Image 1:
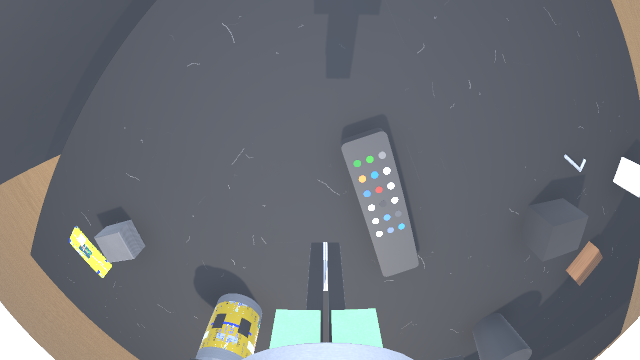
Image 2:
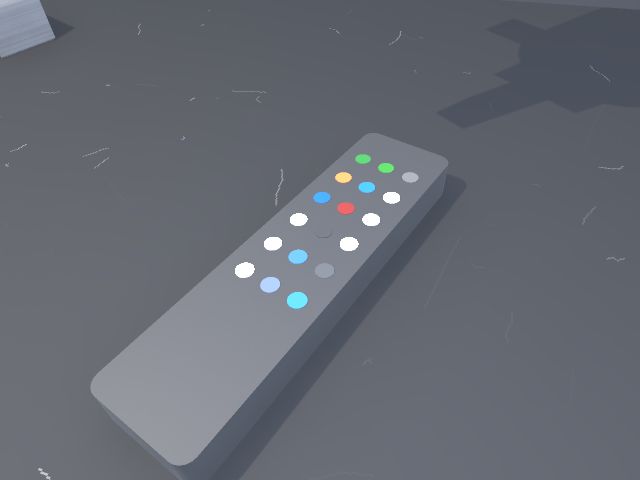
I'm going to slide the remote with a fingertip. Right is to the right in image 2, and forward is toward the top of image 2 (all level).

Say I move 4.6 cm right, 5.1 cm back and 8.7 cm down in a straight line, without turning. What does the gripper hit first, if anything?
Nothing
